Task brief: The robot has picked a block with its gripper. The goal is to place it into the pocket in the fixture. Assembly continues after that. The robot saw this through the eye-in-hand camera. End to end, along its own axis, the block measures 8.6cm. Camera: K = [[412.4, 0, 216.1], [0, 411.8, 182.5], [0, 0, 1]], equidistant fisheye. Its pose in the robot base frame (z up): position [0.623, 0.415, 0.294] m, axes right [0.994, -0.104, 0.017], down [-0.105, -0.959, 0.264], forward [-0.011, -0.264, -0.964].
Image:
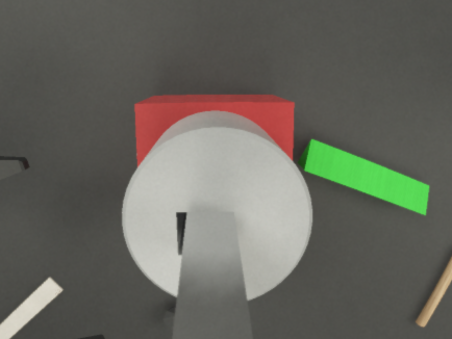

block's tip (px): (210, 232)
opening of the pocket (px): (200, 234)
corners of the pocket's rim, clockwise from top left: (176, 212), (223, 211), (223, 254), (177, 255)
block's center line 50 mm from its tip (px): (212, 310)
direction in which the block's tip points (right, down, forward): [-0.02, -0.32, 0.95]
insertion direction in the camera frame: [-0.02, -0.26, 0.96]
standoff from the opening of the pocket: 2.9 mm
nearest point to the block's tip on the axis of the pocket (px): (200, 236)
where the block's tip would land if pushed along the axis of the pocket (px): (210, 229)
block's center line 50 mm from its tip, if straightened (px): (211, 302)
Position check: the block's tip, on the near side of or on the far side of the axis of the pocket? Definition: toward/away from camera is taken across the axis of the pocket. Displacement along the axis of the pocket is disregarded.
near side
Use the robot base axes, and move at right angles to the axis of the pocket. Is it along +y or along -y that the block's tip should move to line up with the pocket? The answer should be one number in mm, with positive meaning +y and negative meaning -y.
-1.4
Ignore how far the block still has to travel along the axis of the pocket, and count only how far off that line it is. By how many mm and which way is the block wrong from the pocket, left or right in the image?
4.0 mm right
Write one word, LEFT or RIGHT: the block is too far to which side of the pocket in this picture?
RIGHT
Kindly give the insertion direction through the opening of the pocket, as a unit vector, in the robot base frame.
[0.00, 0.00, -1.00]
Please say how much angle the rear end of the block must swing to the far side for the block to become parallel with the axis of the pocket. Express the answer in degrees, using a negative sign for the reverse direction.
-3
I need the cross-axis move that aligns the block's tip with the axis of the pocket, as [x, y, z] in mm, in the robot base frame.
[-4.2, -1.4, 0.0]
